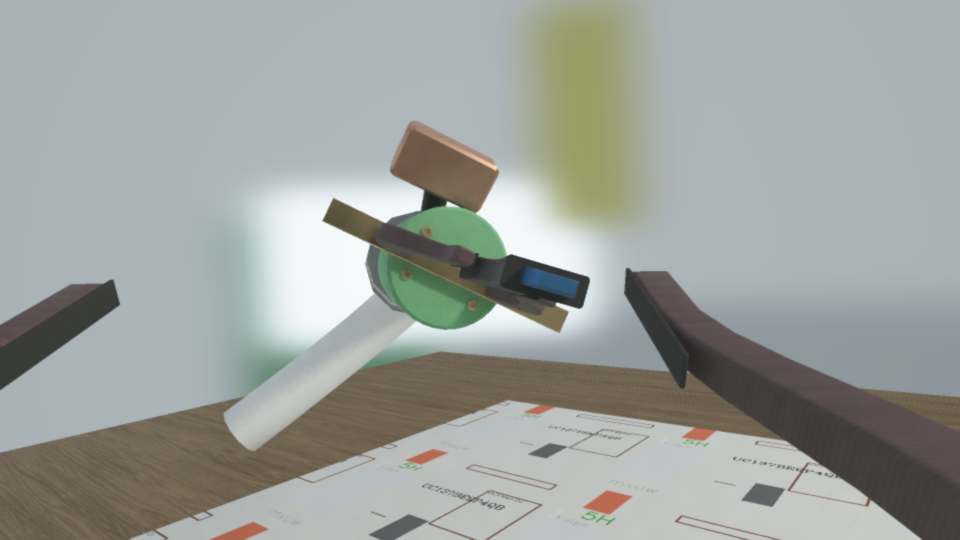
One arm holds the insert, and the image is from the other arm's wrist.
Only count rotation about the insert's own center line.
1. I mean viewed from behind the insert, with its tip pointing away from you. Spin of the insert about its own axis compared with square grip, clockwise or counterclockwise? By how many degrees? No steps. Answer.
clockwise, 9.6 deg
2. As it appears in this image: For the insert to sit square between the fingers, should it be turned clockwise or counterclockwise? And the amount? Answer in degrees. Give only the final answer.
clockwise, 9.6 deg
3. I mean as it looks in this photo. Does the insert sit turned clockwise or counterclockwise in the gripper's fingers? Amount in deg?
counterclockwise, 9.6 deg
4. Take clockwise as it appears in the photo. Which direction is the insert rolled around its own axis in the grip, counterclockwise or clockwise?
counterclockwise
